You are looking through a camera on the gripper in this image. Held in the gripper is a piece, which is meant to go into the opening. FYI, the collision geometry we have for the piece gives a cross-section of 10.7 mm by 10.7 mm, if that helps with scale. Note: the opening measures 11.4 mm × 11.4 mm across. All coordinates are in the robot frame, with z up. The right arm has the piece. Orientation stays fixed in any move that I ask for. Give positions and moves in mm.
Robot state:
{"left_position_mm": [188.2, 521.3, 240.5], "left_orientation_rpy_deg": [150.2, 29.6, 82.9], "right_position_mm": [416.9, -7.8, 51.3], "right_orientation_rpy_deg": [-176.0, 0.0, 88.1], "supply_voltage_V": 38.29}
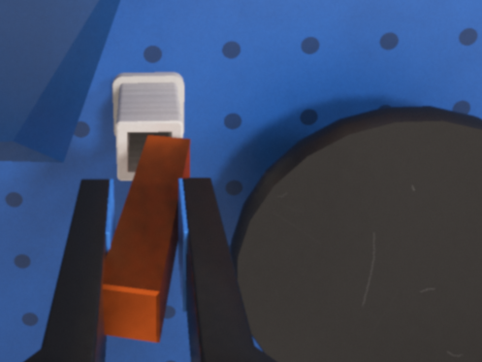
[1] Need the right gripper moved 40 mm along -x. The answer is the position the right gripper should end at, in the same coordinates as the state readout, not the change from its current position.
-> [376.9, -7.8, 51.3]
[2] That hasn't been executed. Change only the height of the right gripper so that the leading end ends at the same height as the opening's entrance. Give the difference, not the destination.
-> [0.0, 0.0, -1.1]
